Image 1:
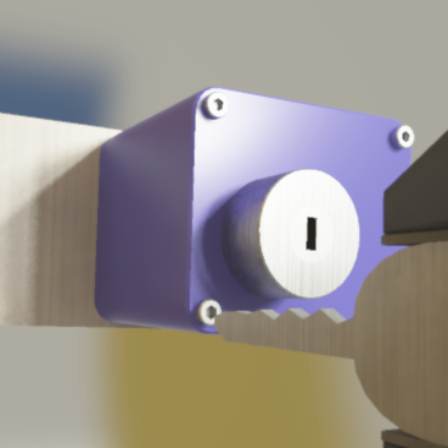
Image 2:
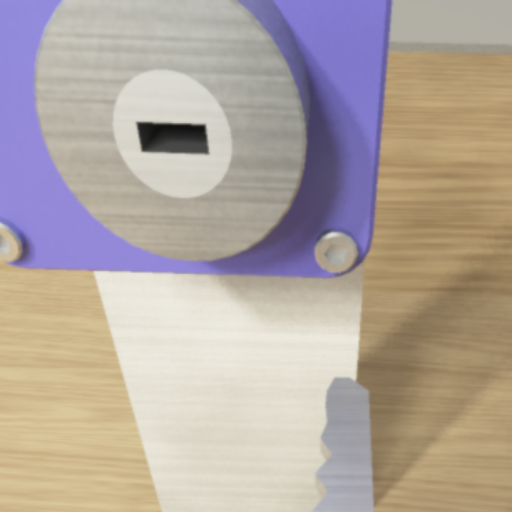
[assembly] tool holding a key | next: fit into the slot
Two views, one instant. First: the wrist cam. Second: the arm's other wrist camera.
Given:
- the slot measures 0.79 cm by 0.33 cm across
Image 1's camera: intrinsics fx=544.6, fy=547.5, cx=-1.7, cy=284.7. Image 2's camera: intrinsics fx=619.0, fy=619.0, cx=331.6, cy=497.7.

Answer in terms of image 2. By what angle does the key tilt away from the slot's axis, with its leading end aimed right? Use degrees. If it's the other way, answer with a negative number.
0
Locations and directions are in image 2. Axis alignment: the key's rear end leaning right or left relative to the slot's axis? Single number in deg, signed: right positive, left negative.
0
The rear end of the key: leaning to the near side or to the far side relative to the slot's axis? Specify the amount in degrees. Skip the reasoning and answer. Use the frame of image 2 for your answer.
0°
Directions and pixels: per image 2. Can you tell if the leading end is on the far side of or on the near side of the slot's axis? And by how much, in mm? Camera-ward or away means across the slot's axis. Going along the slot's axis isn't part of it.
far side, 25.9 mm
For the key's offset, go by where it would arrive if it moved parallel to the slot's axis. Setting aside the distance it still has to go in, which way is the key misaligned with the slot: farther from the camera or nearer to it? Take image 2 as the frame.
Farther
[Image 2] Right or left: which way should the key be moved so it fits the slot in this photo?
left
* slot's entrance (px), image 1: [311, 233]
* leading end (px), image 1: [219, 321]
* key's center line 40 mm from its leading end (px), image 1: [421, 339]
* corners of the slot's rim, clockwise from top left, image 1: [306, 216], [317, 217], [316, 251], [305, 250]
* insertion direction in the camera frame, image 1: [-0.30, 0.00, 0.95]
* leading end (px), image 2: [342, 384]
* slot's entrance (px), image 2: [173, 138]
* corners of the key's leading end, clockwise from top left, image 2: [334, 377], [349, 377], [349, 392], [334, 392]
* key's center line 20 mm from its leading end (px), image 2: [342, 487]
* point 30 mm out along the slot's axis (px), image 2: [109, 274]
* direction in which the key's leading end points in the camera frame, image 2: [0.01, -0.76, 0.65]
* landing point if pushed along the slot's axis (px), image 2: [342, 358]
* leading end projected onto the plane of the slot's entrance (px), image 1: [200, 319]
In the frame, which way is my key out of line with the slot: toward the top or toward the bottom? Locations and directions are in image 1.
bottom
